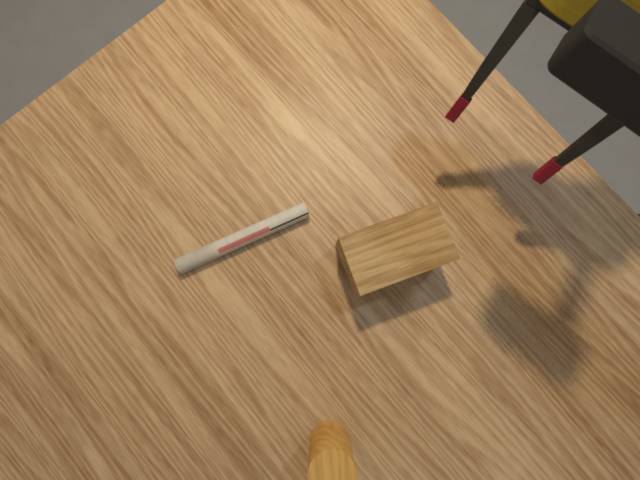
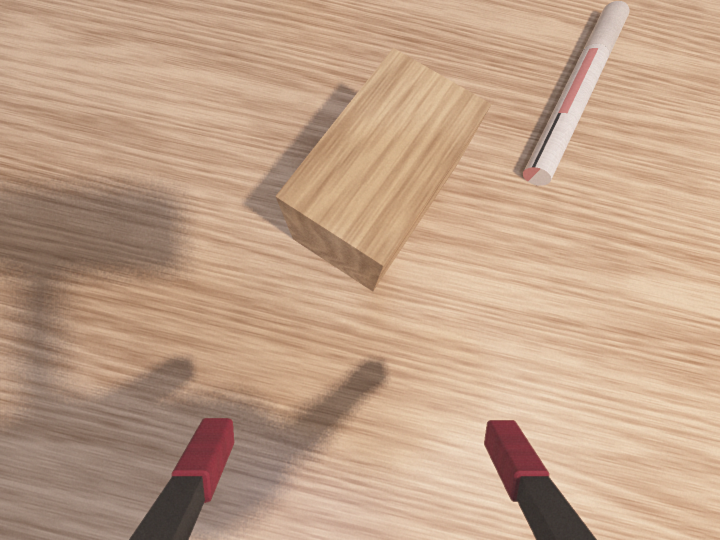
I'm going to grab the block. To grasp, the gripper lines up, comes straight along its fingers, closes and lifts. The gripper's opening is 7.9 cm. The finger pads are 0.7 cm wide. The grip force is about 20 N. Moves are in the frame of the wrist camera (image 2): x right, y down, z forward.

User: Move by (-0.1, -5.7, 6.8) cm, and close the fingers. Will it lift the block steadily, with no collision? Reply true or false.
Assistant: false

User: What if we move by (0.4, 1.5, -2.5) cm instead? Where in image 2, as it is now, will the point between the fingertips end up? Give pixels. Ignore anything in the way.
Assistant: (378, 535)

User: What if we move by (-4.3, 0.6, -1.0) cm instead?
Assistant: (212, 468)

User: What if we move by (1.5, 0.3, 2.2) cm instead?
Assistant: (399, 413)
